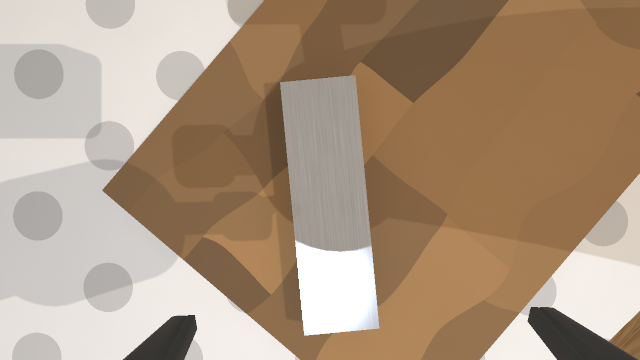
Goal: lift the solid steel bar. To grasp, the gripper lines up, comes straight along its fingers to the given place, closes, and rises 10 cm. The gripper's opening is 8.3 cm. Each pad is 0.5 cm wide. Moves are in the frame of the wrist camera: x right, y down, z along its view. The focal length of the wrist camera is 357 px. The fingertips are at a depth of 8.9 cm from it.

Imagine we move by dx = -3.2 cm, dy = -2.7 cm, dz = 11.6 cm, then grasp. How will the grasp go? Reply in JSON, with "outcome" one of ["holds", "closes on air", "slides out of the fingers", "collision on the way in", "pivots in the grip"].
{"outcome": "collision on the way in"}

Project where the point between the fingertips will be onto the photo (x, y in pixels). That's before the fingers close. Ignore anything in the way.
[283, 192]

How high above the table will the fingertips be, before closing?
0.5 cm
